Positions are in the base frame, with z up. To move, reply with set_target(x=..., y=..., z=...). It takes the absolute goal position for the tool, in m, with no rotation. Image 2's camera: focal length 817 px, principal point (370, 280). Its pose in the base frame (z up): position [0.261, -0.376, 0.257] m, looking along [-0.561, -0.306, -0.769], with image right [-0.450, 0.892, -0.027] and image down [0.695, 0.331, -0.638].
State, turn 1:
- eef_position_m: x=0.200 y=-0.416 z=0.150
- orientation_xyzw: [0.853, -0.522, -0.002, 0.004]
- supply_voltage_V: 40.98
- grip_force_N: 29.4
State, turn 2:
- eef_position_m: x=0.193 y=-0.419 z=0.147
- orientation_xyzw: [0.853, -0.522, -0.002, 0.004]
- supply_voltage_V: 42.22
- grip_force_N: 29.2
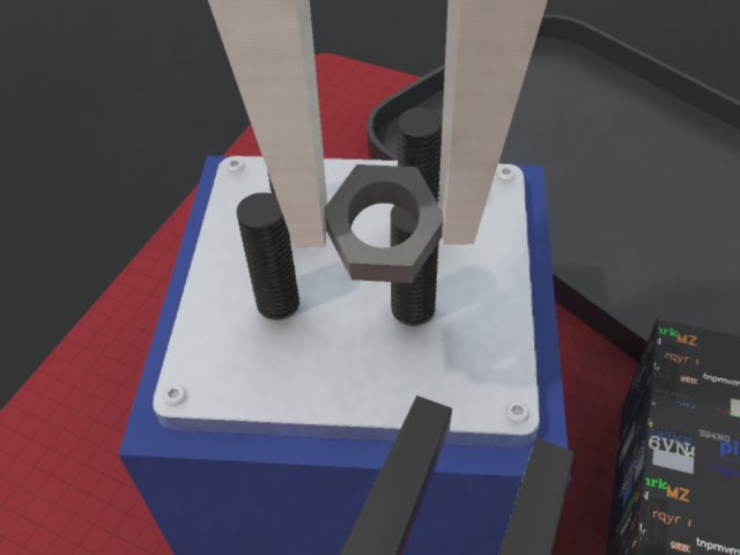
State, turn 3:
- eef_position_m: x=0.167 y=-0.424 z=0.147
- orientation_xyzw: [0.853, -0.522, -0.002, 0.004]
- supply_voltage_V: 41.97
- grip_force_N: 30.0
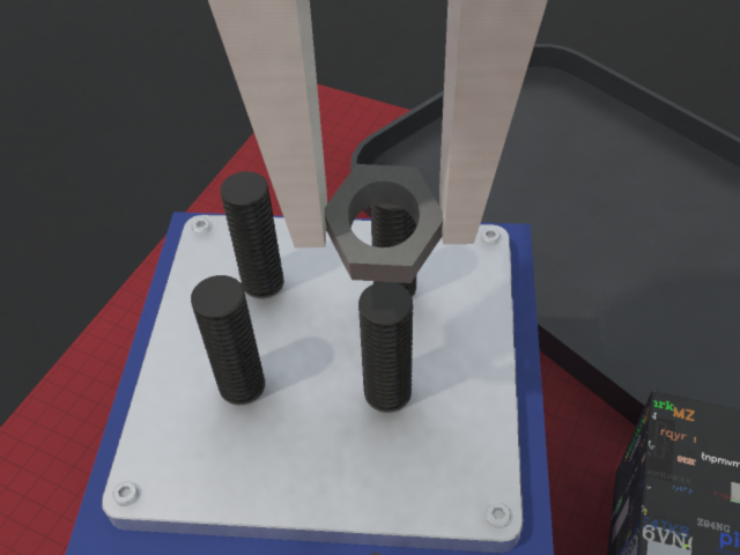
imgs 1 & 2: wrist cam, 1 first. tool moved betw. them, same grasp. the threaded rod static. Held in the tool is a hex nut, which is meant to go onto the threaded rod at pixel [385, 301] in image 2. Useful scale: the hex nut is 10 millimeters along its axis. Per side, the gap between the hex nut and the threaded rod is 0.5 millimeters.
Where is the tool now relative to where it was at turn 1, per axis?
x=-0.033 y=-0.008 z=-0.003
